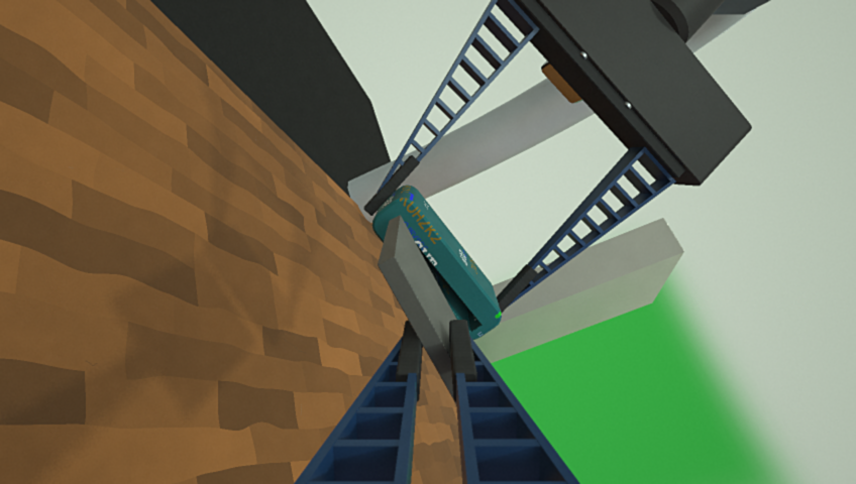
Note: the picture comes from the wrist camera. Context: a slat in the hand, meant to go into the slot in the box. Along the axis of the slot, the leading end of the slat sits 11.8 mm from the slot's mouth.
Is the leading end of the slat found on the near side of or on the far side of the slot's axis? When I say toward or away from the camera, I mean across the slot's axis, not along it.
Near side
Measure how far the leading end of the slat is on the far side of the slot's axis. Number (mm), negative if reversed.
-4.8
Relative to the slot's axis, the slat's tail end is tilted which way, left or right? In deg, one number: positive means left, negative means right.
-3
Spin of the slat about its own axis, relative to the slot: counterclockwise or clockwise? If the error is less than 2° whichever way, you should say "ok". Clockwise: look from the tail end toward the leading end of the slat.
Clockwise
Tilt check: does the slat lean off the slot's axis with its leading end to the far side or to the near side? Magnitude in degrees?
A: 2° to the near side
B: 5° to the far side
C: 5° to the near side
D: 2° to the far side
B
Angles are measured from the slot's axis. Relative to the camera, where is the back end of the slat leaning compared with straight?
Toward the camera
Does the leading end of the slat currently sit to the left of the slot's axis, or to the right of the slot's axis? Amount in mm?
3.6 mm left
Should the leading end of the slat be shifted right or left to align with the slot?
Right
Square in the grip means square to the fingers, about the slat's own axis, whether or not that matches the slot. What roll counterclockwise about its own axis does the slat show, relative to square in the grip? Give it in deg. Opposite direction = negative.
27
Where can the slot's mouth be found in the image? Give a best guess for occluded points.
(436, 279)
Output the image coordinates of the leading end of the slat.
(428, 279)
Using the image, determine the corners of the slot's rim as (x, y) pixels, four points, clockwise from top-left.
(387, 232), (399, 223), (481, 325), (470, 332)
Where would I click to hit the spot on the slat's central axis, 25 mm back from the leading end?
(431, 297)
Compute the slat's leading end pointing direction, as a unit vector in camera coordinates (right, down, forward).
[-0.05, -0.20, 0.98]
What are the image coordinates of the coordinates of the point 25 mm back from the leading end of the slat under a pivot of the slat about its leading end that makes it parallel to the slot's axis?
(427, 302)
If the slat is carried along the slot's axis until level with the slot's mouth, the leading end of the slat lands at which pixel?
(428, 270)
